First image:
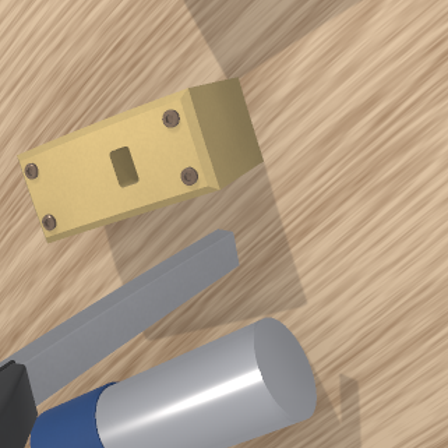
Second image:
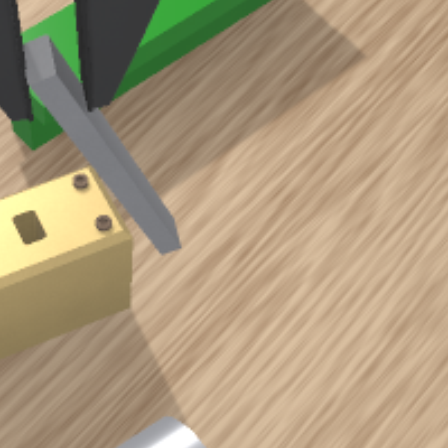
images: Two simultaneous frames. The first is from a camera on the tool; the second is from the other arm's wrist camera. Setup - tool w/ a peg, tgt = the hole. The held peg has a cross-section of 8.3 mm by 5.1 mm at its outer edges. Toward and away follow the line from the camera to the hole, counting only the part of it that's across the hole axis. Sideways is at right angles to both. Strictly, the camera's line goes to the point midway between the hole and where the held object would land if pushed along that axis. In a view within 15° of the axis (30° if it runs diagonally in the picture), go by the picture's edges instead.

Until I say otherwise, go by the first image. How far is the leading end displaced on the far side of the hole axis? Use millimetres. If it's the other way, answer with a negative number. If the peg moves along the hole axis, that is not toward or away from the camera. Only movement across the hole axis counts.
-20.0

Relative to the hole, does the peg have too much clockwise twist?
Yes.

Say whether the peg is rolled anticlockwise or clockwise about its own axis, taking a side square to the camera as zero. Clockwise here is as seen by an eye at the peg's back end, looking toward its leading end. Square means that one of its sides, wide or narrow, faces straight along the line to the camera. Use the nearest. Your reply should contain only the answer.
clockwise

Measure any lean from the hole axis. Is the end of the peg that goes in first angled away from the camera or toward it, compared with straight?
toward

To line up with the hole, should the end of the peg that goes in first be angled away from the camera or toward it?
away
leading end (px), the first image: [228, 247]
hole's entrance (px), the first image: [124, 167]
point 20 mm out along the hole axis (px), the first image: [80, 186]
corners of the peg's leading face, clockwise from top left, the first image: [216, 228], [233, 231], [239, 266], [222, 262]
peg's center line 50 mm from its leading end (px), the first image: [52, 361]
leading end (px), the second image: [167, 236]
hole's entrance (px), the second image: [29, 227]
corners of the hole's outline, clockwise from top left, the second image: [10, 217], [33, 208], [48, 237], [24, 245]
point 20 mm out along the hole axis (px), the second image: [22, 177]
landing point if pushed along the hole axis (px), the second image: [164, 262]
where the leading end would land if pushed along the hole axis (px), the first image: [244, 232]

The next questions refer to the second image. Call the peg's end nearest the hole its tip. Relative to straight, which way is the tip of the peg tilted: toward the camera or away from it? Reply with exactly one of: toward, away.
away

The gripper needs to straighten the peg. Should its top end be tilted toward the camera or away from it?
away

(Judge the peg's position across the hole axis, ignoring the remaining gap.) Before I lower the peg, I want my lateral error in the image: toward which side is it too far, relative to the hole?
The right.

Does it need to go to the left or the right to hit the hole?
left
